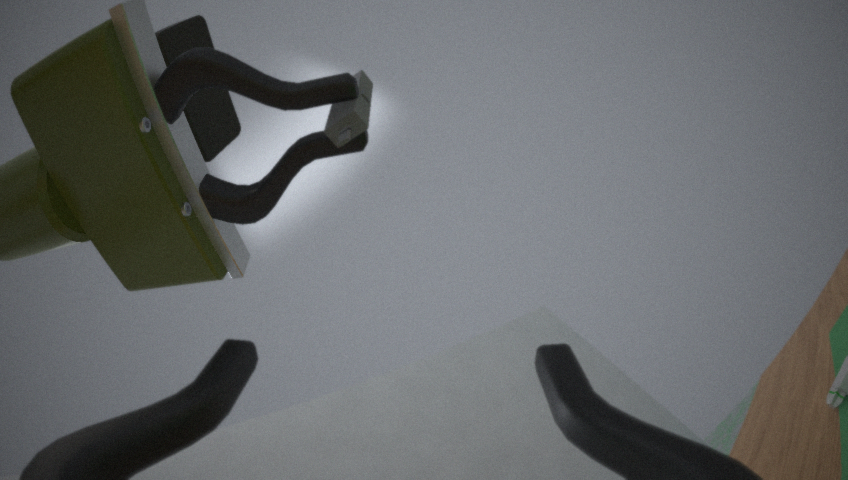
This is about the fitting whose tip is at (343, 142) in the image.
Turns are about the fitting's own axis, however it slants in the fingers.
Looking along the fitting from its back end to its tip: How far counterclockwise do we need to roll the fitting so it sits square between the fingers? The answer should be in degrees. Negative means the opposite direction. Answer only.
25
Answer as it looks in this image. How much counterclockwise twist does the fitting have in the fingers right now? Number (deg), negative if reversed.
25
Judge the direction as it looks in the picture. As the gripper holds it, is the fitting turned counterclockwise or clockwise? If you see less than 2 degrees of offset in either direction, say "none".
counterclockwise
